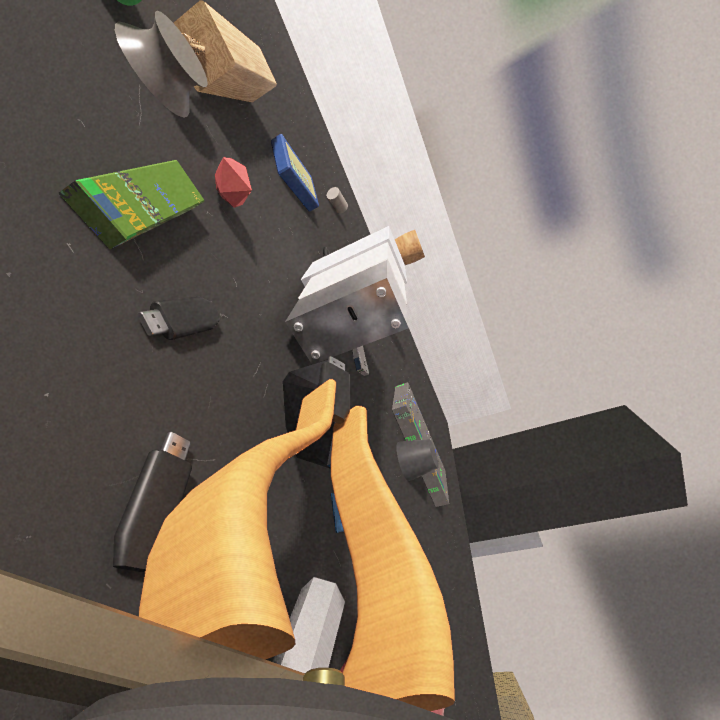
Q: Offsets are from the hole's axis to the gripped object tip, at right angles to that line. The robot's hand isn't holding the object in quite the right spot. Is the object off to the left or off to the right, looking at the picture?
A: It's off to the left.

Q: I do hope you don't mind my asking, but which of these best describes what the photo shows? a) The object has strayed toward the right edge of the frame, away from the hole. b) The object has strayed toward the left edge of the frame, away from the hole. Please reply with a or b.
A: b

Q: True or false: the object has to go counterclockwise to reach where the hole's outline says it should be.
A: False.

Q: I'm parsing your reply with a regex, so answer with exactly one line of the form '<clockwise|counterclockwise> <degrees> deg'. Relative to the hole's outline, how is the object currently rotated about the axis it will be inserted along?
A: counterclockwise 29 deg

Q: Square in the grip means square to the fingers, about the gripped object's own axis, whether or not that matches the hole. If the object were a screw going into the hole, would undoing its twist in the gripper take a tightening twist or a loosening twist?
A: It would take a tightening twist of 14 degrees.

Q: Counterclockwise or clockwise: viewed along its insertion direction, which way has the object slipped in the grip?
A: It has slipped counterclockwise in the grip.

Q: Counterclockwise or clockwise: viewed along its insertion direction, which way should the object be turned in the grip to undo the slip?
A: It should be turned clockwise in the grip.

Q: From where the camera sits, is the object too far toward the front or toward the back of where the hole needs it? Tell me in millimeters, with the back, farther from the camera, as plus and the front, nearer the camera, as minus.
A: +7 mm

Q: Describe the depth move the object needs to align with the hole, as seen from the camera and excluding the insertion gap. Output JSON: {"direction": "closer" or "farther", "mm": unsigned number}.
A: {"direction": "closer", "mm": 7}

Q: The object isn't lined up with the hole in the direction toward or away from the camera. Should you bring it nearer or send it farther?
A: Nearer

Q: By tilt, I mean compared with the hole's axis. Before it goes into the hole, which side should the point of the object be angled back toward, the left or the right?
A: It should be angled back toward the right.

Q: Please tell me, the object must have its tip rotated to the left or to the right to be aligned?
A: To the right.

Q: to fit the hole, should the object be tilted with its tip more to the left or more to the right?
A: right
